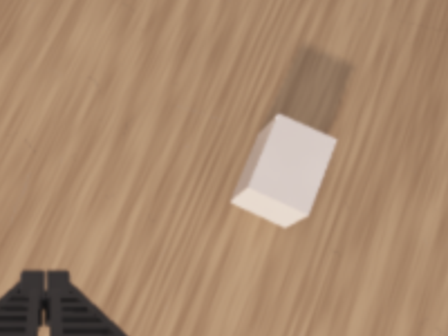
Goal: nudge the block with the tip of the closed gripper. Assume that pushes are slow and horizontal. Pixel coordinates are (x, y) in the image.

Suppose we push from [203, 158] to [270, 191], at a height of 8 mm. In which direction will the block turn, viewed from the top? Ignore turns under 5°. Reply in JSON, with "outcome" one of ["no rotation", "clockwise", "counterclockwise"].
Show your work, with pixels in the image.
In the image, it goes mostly right.
The center of mass is at [281, 171]. Projected to the push's height, it's at [277, 174].
The push's line passes below the center of mass.
Pushing right, below the center of mass, turns it counterclockwise.
Answer: {"outcome": "counterclockwise"}
